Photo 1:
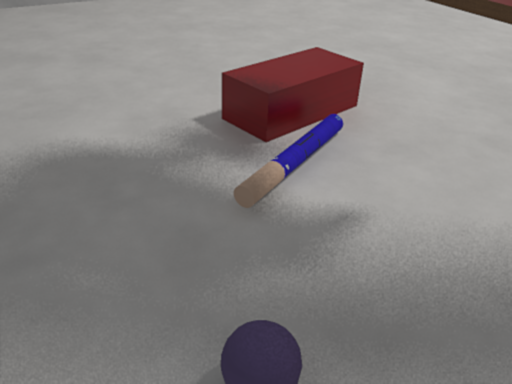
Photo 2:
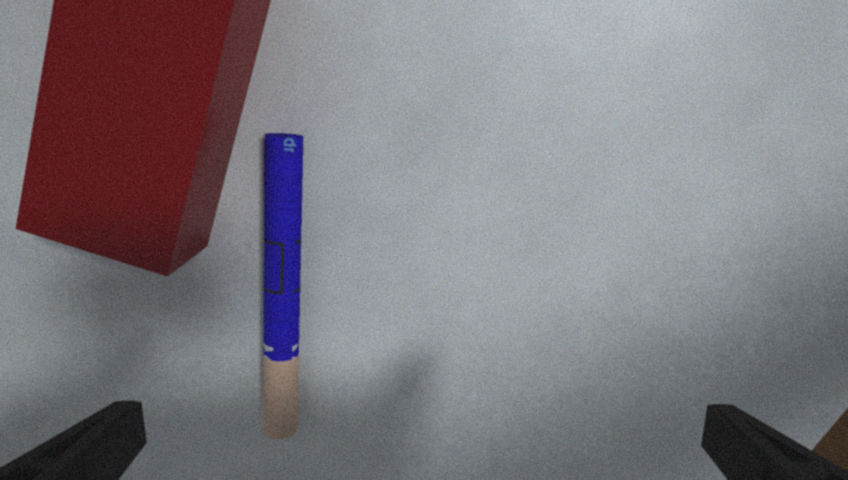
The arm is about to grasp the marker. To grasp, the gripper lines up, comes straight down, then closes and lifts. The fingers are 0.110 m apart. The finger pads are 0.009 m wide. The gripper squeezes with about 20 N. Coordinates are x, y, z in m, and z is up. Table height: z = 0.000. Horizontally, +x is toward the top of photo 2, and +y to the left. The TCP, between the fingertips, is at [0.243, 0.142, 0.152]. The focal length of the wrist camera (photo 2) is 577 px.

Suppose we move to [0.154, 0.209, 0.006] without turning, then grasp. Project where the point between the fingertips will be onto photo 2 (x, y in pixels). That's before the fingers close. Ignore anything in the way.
[282, 413]

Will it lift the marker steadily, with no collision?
Yes.

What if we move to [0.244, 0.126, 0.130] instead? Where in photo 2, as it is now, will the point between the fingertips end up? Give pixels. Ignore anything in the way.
[493, 364]

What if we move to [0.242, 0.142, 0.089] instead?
[423, 308]

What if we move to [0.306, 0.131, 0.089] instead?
[464, 91]

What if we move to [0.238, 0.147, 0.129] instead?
[403, 383]
